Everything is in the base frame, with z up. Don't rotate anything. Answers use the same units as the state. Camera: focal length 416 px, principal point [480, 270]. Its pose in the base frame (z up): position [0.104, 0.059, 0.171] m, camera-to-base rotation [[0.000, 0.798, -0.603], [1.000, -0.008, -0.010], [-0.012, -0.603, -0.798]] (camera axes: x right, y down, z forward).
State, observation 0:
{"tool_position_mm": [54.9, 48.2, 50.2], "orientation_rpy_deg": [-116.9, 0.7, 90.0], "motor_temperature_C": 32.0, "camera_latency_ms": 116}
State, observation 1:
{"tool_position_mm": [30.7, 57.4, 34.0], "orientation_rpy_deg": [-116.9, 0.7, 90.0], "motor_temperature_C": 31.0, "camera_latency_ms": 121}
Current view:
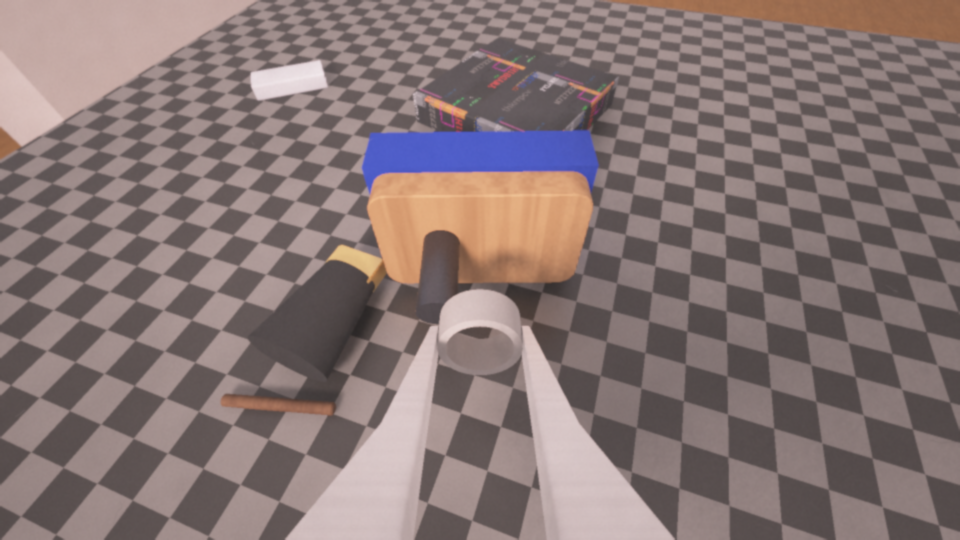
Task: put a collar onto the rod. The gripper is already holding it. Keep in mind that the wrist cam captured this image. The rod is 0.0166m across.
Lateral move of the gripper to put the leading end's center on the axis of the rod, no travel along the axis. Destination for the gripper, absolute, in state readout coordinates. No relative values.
[30.7, 39.9, 27.6]
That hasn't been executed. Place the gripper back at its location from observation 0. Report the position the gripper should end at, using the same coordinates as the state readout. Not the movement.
[54.9, 48.2, 50.2]
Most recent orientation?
[-116.9, 0.7, 90.0]
